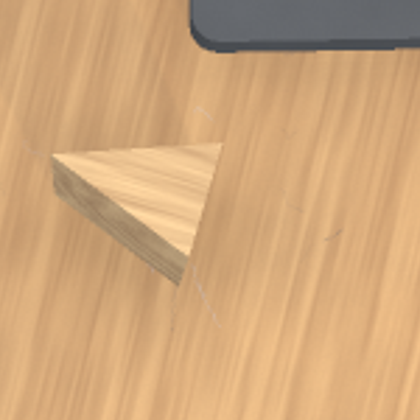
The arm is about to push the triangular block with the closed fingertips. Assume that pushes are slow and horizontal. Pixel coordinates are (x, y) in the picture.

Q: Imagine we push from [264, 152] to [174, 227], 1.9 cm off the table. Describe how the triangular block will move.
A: It slides, and turns clockwise by about 15° (seen from above).
